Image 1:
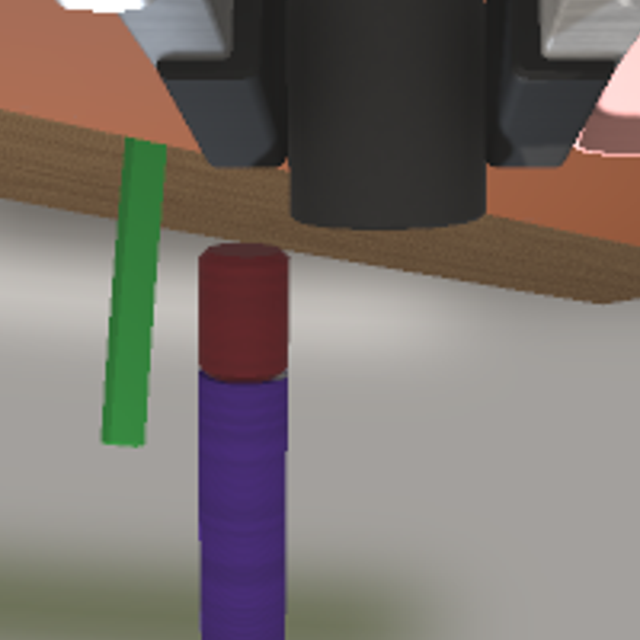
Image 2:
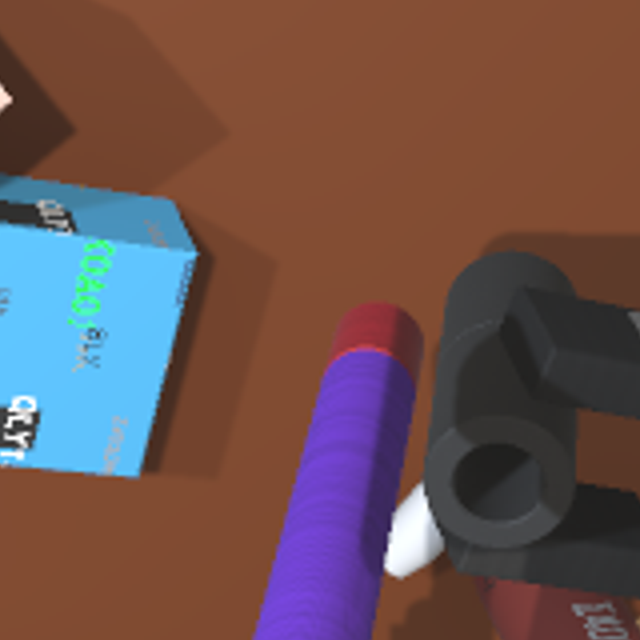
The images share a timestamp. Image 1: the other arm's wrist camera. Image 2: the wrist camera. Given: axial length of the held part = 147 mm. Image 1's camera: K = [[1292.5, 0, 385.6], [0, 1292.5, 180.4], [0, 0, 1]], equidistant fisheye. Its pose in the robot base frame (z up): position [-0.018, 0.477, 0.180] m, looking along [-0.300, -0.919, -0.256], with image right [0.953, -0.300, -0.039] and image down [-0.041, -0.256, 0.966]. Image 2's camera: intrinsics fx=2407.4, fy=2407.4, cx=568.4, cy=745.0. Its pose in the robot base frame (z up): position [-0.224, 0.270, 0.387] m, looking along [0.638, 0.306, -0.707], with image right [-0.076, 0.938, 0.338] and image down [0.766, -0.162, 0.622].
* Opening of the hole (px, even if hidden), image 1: (387, 216)
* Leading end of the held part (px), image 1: (244, 249)
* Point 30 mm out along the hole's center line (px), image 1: (391, 505)
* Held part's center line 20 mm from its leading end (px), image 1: (242, 415)
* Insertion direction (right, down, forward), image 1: [-0.01, -0.99, -0.11]
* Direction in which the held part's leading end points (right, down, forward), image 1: [0.03, -0.99, -0.14]
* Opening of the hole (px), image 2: (498, 484)
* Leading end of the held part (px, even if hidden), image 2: (380, 340)
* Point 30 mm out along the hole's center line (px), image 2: (488, 616)
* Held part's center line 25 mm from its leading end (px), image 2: (359, 434)
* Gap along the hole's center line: 6.5 mm
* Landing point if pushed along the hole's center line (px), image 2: (384, 315)
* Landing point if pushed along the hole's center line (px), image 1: (242, 193)
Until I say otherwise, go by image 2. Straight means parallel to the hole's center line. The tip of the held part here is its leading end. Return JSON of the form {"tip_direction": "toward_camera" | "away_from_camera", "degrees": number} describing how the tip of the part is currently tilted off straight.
{"tip_direction": "away_from_camera", "degrees": 3}
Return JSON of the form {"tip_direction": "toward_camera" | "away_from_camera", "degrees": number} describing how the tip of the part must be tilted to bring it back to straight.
{"tip_direction": "toward_camera", "degrees": 3}
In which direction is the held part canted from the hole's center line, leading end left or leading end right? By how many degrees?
1° right
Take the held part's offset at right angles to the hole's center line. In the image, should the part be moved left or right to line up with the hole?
Right
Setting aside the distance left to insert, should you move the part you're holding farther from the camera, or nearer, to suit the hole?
Farther
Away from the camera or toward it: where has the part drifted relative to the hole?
Toward it
